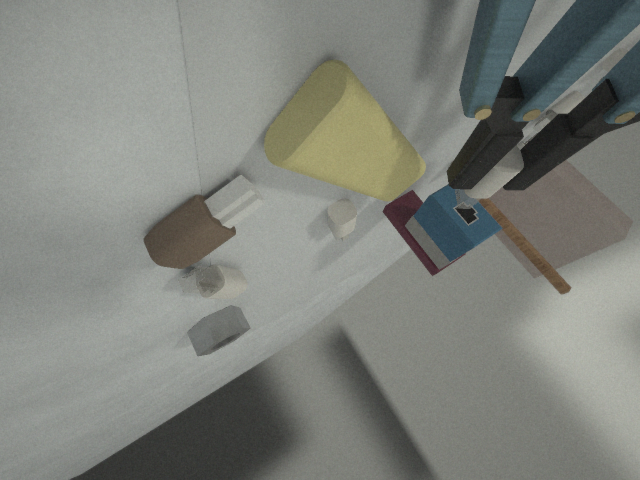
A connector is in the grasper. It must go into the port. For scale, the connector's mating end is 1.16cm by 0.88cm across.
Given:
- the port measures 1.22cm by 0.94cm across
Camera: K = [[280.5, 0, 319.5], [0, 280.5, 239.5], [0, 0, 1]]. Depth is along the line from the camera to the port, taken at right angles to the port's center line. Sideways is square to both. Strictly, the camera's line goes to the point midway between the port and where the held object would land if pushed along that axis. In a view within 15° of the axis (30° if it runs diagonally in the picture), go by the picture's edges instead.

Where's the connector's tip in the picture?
x=462, y=199
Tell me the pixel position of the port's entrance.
x=465, y=213
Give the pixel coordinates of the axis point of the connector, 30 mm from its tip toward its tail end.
x=494, y=168
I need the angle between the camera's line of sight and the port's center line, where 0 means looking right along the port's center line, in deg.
37 deg
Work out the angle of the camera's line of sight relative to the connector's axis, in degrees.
38 deg
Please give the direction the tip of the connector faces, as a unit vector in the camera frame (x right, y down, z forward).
[-0.01, 0.34, 0.94]
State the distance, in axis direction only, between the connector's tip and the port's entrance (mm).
15.1 mm
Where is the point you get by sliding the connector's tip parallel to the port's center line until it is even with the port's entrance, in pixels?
x=450, y=211
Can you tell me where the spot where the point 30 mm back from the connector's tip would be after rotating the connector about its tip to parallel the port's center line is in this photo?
x=494, y=168
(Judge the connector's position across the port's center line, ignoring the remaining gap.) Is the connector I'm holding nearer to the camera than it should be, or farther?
It's nearer than it should be.
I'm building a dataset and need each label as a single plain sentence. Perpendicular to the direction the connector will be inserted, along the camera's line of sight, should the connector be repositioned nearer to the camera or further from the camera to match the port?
It should be repositioned further from the camera.
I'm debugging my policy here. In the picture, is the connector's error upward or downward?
Upward
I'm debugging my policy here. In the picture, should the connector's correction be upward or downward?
Downward
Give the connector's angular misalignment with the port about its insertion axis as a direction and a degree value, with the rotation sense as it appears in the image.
clockwise 33 deg
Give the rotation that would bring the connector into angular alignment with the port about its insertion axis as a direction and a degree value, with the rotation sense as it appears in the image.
anticlockwise 33 deg
